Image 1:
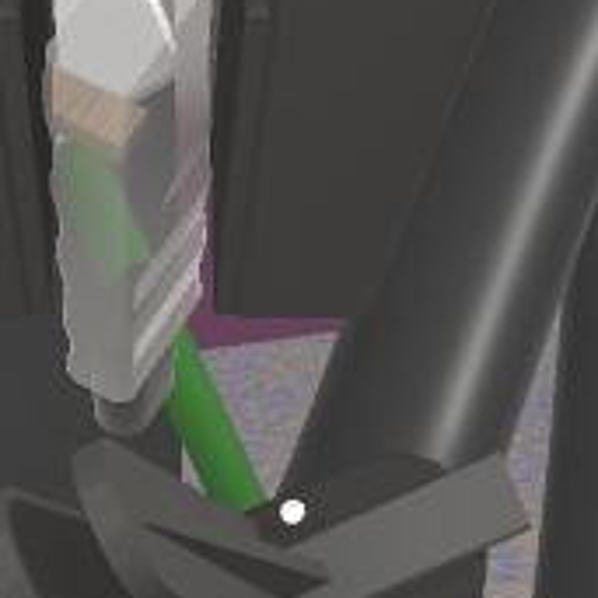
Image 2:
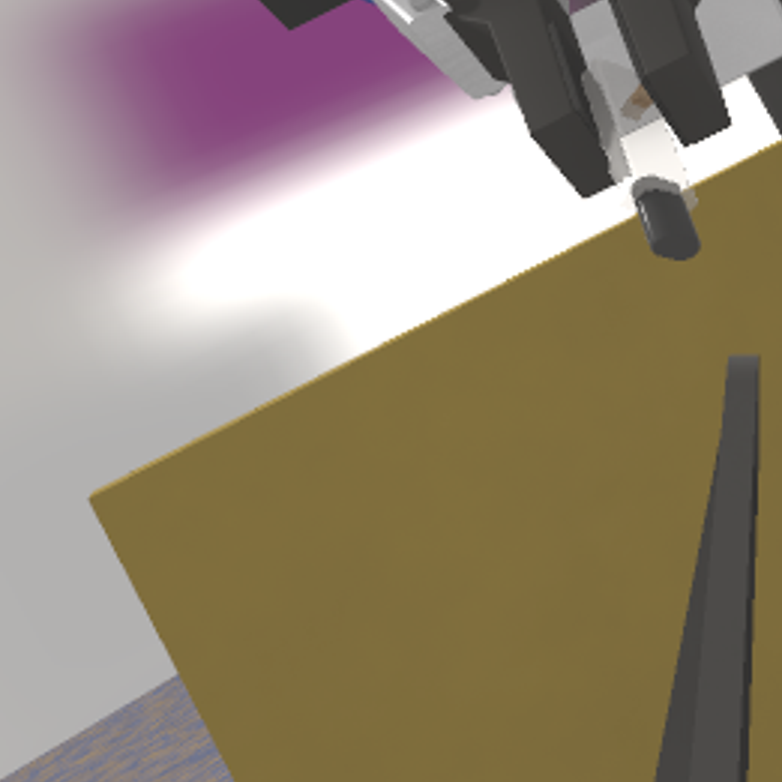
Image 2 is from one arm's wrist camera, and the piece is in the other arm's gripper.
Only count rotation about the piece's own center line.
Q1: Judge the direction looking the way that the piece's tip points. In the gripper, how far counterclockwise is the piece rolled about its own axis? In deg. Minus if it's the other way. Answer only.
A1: -31
